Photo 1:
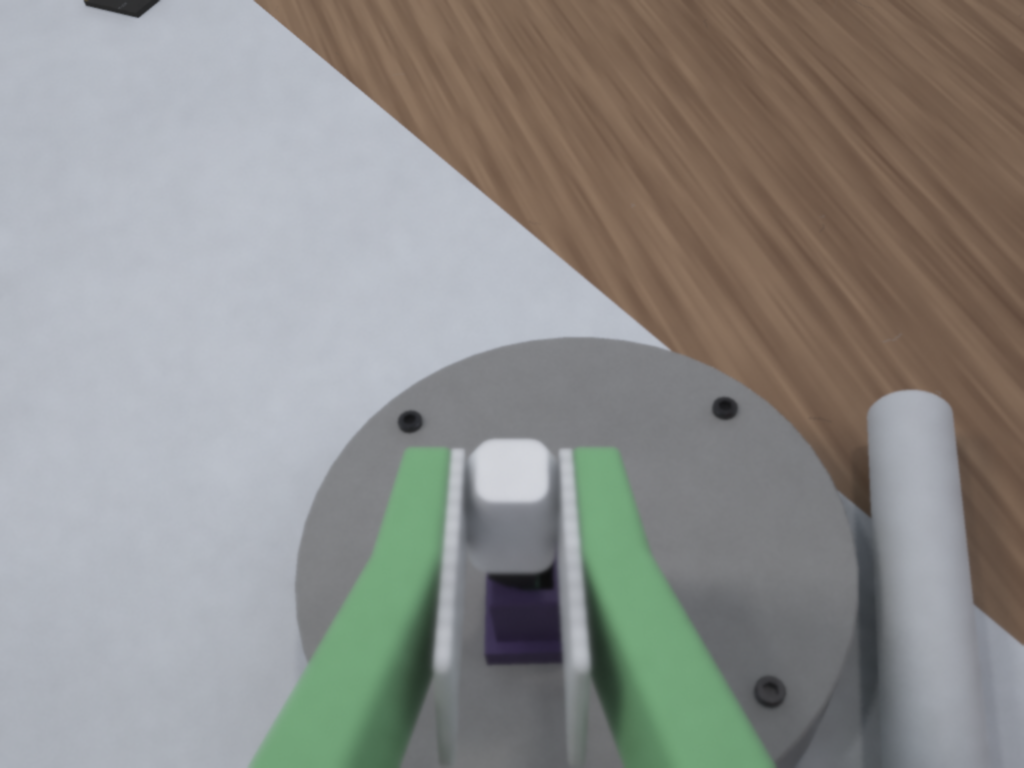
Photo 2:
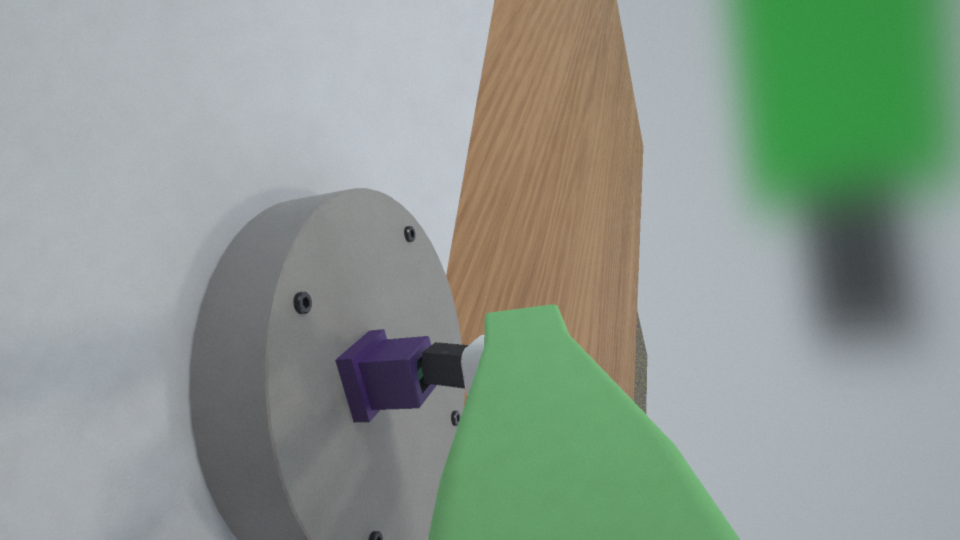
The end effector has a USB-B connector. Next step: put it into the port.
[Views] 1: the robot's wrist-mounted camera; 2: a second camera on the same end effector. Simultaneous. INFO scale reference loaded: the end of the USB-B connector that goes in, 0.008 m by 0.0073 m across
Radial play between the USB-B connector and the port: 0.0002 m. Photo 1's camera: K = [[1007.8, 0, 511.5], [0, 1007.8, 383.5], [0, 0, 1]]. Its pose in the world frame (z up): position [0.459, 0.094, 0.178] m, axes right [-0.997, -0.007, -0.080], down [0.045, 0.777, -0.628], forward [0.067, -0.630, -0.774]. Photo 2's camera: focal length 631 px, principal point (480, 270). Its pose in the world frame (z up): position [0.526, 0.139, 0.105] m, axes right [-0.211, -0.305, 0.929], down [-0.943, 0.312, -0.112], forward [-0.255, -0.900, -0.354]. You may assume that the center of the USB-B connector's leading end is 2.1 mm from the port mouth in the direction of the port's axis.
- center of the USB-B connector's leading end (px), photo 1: (511, 562)
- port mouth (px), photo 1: (529, 566)
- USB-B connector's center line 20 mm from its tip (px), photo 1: (511, 514)
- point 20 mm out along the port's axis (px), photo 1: (519, 497)
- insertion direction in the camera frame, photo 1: [0.08, 0.63, 0.77]
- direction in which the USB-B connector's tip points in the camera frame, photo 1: [0.00, 0.48, 0.88]
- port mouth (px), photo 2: (425, 370)
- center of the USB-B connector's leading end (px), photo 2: (430, 361)
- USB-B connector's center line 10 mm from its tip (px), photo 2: (467, 365)
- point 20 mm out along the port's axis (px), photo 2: (505, 366)
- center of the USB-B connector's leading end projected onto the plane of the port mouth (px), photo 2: (422, 361)
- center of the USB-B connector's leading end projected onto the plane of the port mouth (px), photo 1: (513, 568)
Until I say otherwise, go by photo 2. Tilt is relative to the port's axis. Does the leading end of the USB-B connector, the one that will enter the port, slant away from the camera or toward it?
away
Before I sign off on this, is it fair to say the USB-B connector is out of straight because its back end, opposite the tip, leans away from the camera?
No
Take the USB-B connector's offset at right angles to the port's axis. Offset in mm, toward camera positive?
1.4 mm
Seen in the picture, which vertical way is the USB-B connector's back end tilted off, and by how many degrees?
Down, 8°
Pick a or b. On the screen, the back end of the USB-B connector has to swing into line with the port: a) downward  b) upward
b
